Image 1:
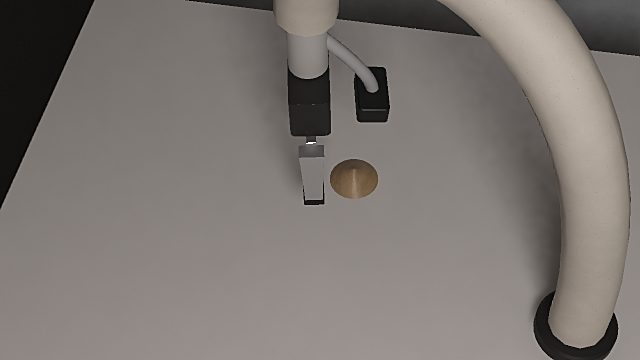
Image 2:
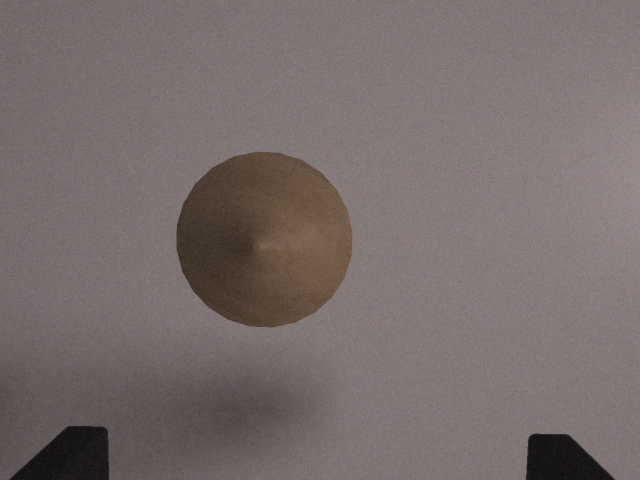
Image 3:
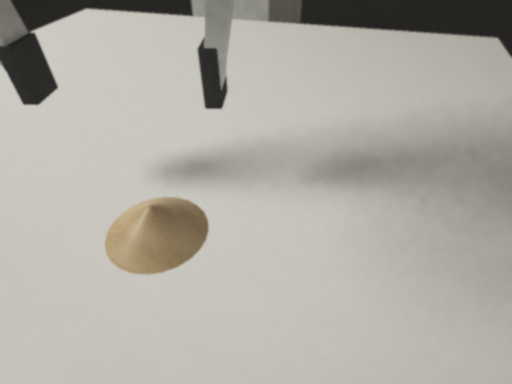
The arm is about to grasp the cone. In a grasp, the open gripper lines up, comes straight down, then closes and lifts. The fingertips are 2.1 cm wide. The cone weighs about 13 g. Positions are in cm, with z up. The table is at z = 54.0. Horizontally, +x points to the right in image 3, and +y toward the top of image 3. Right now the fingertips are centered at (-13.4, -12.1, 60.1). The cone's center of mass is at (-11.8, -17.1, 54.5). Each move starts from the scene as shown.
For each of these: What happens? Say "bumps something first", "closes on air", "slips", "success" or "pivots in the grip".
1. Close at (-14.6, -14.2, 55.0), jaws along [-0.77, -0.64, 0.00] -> closes on air
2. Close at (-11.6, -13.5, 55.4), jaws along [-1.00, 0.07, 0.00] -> closes on air
